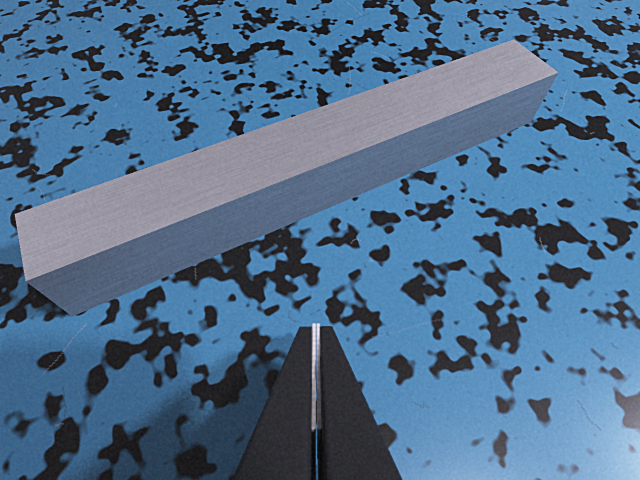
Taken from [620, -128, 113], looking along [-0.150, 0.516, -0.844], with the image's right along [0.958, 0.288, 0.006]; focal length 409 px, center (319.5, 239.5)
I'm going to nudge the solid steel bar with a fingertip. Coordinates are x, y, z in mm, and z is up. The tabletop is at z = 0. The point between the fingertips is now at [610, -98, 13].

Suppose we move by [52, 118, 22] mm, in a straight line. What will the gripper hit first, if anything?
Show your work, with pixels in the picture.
Path of the gripper's tip: [316, 347] to [569, 38]
Height above the table: 13 mm to 35 mm
Nothing is in the way.
Answer: Nothing

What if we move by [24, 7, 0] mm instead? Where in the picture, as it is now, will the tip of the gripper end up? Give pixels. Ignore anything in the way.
[416, 349]

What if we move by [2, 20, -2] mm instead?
[345, 283]

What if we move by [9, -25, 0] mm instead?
[324, 470]
